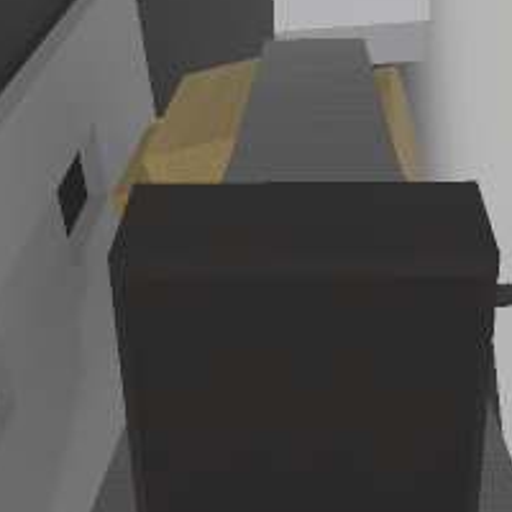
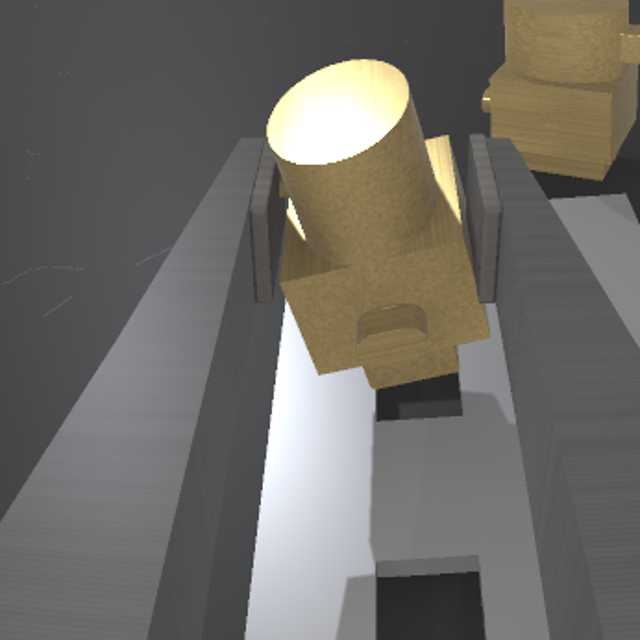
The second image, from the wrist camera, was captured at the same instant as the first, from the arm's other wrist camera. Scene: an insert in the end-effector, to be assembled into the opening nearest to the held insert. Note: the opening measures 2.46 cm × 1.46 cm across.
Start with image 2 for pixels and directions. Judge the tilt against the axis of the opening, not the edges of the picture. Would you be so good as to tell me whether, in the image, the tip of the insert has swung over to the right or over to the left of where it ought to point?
It has swung 11° over to the right.

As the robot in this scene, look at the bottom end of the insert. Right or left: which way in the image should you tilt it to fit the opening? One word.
left

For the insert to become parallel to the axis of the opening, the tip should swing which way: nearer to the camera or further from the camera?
nearer

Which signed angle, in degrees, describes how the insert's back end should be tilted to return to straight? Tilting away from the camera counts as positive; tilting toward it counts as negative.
+3°

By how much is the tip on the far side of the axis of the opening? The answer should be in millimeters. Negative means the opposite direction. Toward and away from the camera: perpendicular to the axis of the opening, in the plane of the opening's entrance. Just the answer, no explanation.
-2.7
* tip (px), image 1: (144, 196)
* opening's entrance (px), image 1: (85, 193)
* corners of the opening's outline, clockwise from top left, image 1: (94, 122), (108, 195), (75, 271), (56, 190)
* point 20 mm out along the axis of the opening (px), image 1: (204, 185)
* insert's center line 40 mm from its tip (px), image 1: (382, 144)
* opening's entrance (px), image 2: (417, 372)
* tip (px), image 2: (413, 334)
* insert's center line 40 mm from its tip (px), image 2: (345, 130)
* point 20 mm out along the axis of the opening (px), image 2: (410, 278)
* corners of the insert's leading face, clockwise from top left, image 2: (373, 300), (448, 283), (459, 371), (374, 389)
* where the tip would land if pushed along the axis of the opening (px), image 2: (417, 382)
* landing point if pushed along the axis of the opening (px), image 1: (81, 201)
